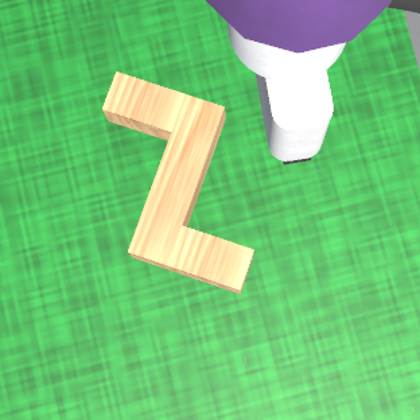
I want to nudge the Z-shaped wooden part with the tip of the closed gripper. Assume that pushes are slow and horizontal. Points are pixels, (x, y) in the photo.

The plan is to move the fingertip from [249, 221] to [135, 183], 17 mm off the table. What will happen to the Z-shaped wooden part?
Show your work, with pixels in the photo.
In the photo, it goes mostly left.
The center of mass is at [178, 182].
The push's line passes below the center of mass.
Pushing left, below the center of mass, turns it clockwise.
Answer: It slides, and turns clockwise by about 20° (seen from above).
